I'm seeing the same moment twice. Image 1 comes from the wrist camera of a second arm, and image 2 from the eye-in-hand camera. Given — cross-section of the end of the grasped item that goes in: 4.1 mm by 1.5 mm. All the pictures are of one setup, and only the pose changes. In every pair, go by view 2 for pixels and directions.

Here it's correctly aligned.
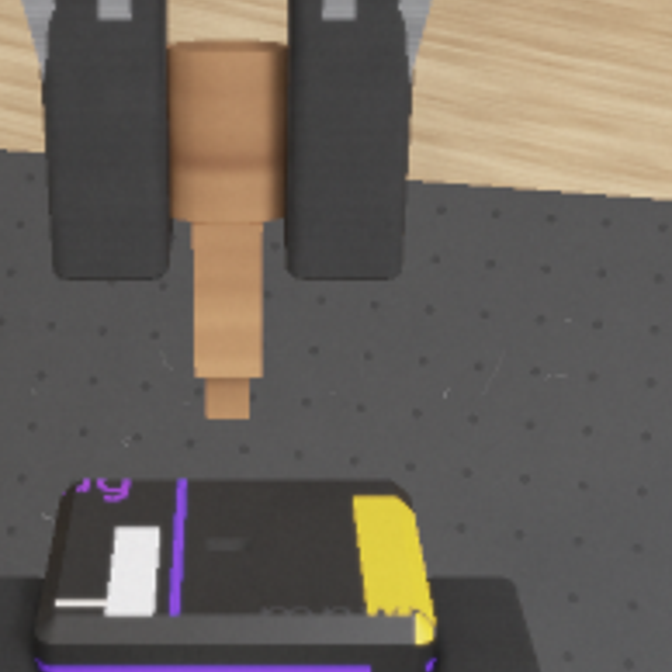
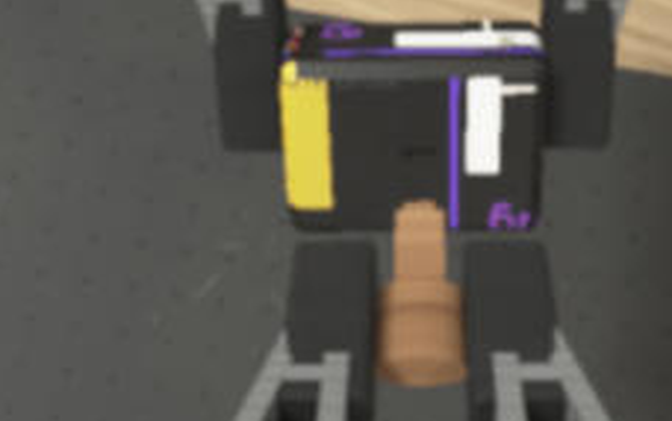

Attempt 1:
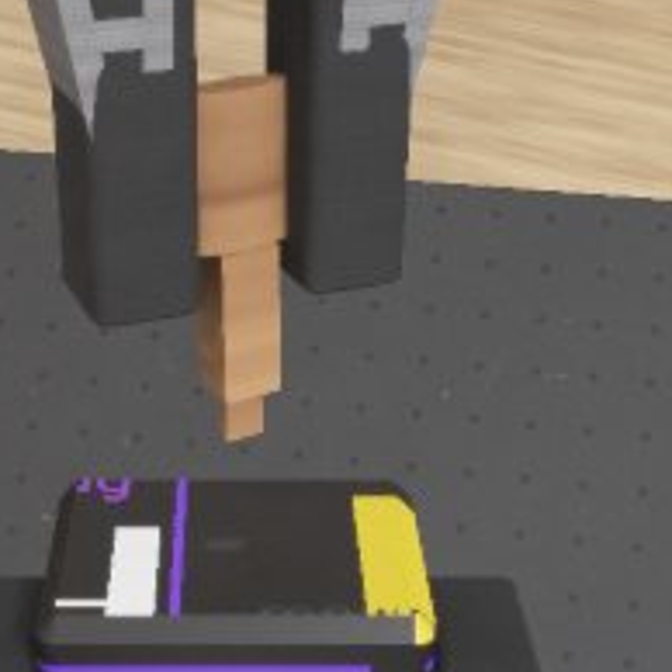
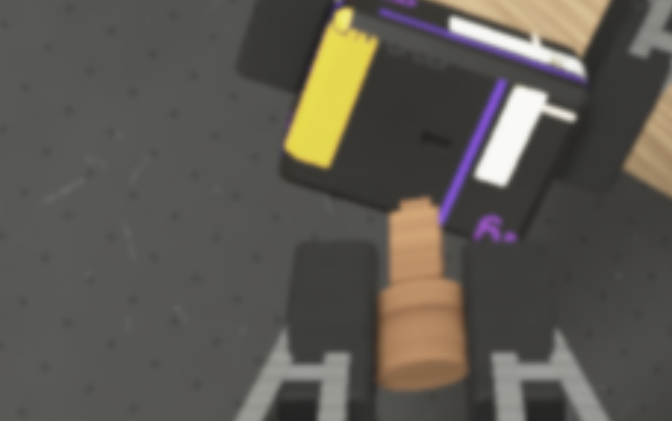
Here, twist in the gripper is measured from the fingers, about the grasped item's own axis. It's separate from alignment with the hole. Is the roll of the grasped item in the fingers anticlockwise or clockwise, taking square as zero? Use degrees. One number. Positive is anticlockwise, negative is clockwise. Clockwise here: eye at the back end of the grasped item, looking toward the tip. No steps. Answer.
9
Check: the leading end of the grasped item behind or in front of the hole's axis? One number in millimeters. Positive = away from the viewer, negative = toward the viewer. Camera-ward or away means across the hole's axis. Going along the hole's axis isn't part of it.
4.0
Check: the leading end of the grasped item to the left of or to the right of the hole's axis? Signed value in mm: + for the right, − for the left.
-3.0
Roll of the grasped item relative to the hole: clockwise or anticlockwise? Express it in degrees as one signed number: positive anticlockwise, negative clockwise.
30
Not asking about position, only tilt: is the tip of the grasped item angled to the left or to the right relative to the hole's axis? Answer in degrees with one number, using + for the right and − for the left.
-1

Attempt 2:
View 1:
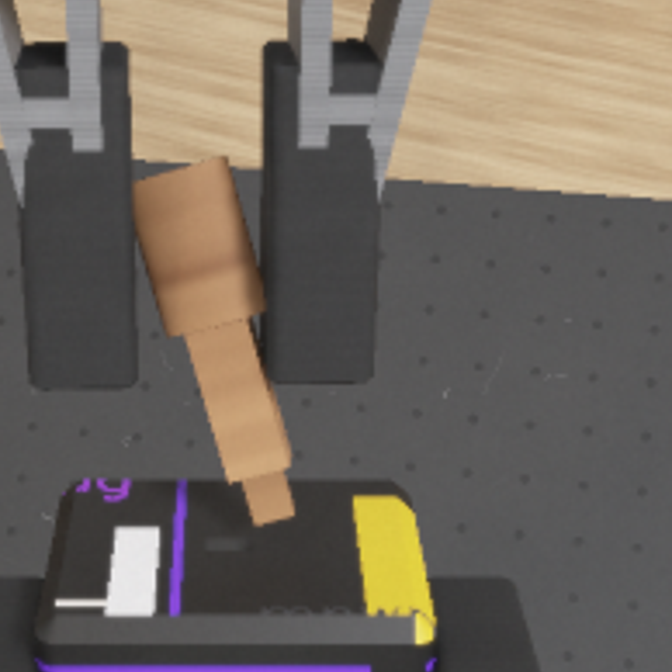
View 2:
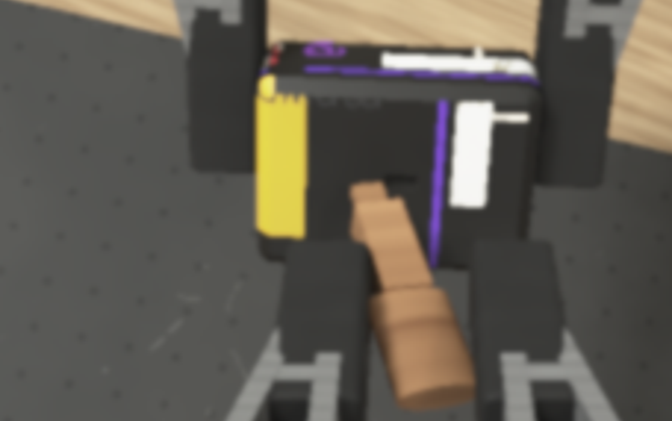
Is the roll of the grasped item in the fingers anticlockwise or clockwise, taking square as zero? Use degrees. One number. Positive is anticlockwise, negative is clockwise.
-8
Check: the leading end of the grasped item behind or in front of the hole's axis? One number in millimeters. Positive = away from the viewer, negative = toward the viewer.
-0.7
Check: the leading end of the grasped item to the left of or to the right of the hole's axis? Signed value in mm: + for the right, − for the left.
-4.7
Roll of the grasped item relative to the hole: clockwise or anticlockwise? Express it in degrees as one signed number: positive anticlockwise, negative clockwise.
-3
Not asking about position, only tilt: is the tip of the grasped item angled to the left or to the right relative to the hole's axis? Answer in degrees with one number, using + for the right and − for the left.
-16

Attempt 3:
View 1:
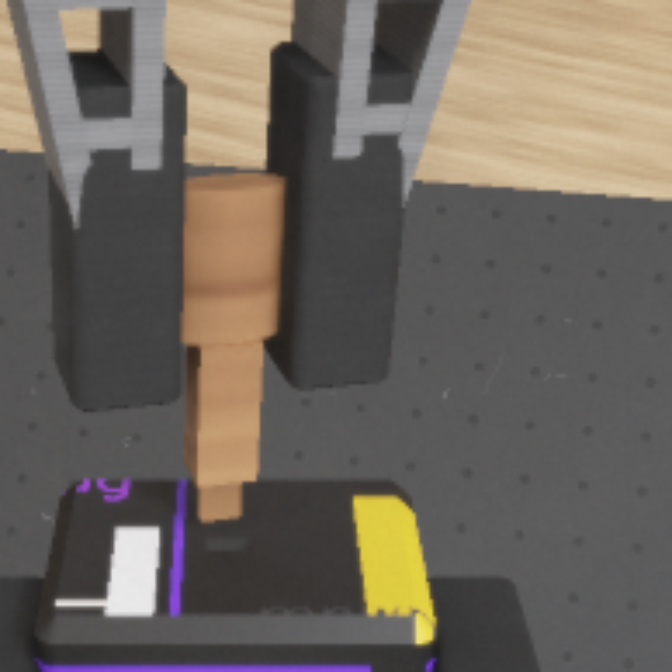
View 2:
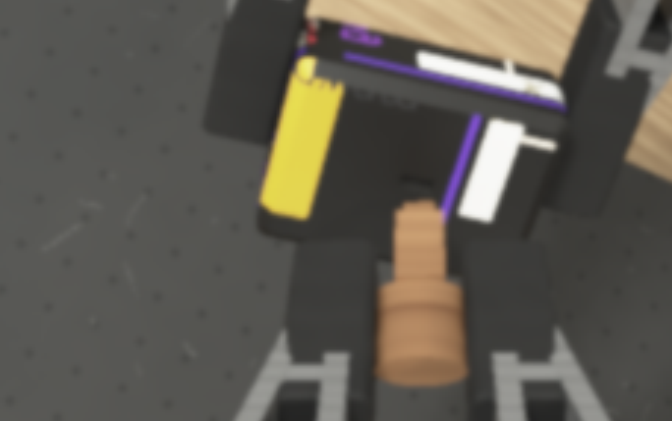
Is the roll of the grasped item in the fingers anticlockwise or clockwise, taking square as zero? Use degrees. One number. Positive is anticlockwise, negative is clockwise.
0
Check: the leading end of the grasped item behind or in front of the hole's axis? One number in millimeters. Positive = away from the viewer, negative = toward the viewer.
2.4
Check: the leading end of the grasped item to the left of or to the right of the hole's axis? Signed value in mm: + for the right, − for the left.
0.3
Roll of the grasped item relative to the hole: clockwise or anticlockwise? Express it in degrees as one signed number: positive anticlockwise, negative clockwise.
16
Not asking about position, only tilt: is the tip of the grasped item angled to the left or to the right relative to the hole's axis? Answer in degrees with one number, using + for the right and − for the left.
2

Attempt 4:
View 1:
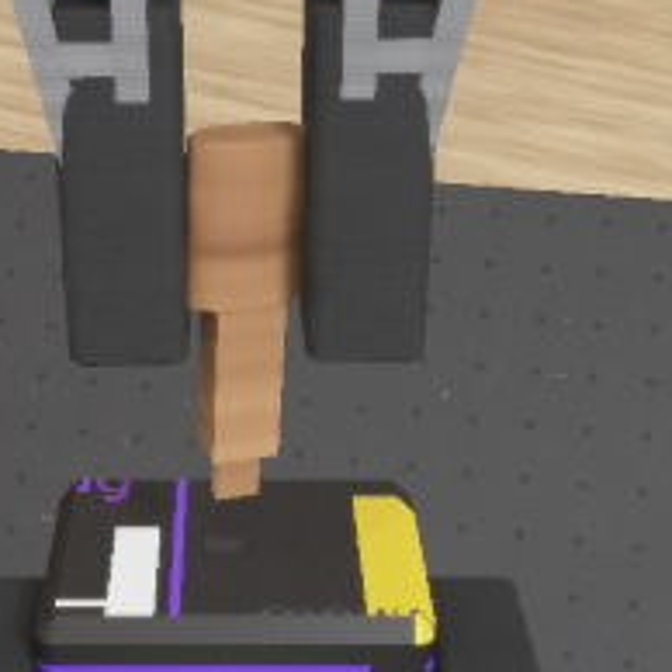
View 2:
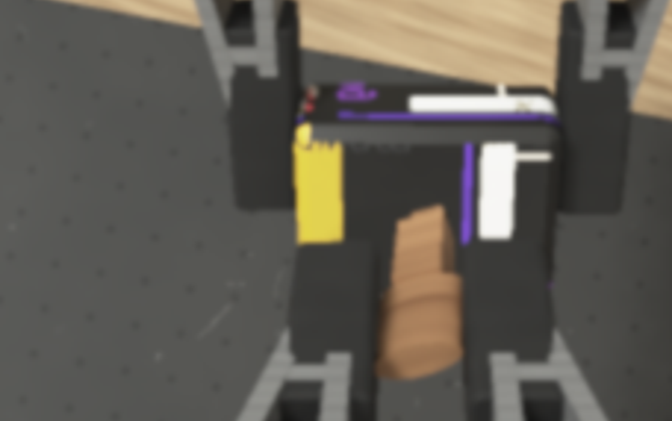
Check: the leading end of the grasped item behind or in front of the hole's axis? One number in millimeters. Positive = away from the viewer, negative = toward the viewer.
-6.8
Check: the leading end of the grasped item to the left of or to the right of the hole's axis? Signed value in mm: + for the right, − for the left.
-0.5
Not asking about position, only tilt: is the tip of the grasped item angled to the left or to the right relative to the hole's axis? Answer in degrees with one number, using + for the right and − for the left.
2
